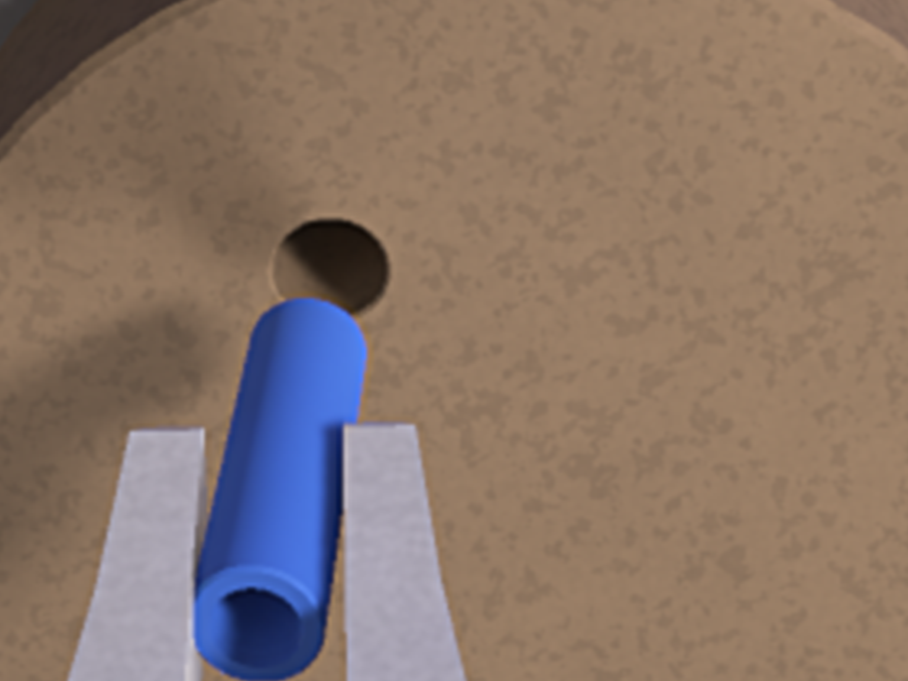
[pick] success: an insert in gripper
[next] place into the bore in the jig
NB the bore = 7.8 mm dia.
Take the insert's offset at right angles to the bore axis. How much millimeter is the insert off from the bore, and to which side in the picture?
1.4 mm to the left
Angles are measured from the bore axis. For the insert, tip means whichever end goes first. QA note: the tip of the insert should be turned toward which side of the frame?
Left
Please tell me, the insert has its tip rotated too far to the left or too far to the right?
Too far to the right.
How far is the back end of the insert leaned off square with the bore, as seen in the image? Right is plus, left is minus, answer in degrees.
-6.2°
